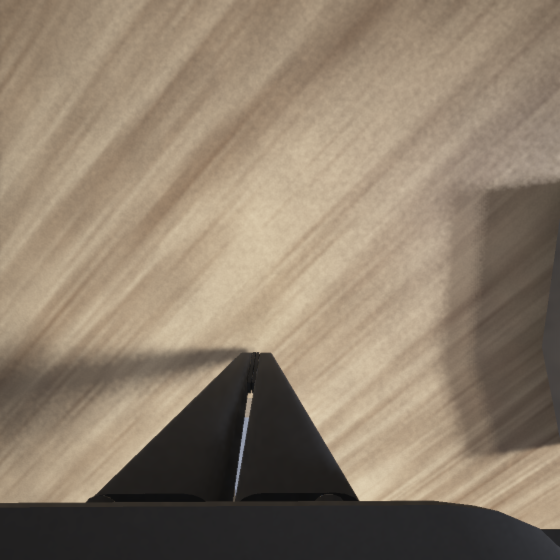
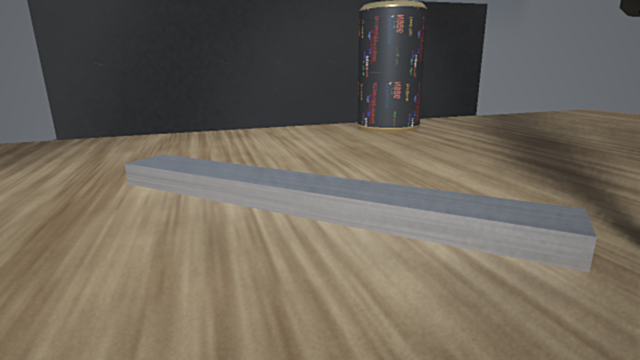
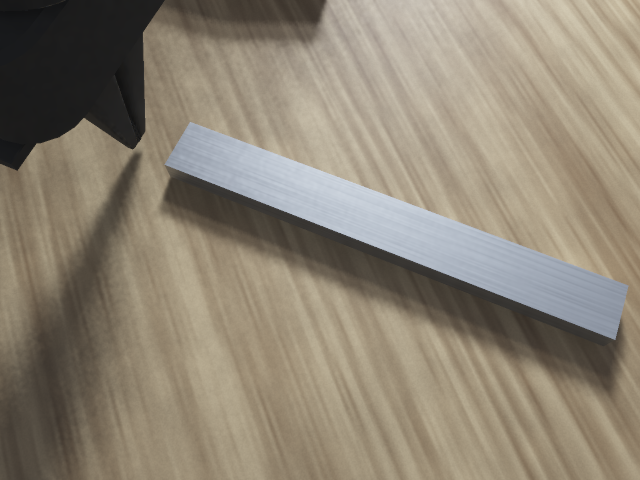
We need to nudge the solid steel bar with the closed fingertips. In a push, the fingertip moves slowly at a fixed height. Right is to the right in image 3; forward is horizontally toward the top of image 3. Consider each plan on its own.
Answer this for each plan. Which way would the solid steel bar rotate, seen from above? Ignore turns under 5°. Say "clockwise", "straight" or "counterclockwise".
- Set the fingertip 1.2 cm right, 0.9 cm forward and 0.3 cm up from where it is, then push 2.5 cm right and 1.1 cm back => straight
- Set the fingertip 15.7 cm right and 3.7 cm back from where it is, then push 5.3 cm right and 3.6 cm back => straight
